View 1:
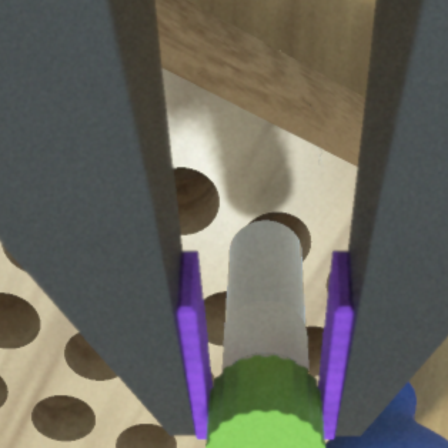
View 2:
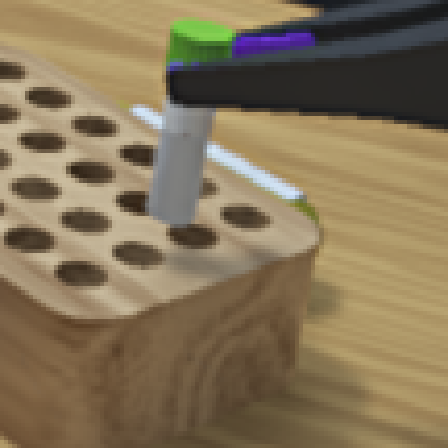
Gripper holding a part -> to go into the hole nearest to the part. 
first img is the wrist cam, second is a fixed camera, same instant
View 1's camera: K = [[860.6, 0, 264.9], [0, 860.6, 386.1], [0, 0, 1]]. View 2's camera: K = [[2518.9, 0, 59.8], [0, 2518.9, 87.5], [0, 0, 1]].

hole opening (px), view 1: (275, 244)
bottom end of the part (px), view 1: (265, 249)
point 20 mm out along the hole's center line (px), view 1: (288, 316)
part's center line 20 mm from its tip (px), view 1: (265, 330)
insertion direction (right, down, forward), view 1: [-0.08, -0.65, 0.76]
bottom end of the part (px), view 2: (171, 216)
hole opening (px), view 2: (138, 254)
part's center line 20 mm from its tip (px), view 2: (185, 130)
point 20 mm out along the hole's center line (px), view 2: (150, 173)
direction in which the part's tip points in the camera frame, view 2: [-0.14, 0.92, 0.35]
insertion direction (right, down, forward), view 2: [-0.12, 0.89, 0.43]
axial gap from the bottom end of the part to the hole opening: 10 mm
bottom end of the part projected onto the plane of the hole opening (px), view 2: (164, 256)
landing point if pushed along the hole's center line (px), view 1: (260, 215)
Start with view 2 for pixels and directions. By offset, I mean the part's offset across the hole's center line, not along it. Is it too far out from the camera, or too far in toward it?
Too far out from the camera, 1 mm.
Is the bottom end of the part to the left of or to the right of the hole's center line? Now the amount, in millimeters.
6 mm right
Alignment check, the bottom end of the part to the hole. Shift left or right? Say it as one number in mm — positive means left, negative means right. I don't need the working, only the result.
+6
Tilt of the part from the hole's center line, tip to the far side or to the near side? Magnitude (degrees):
5 deg to the near side
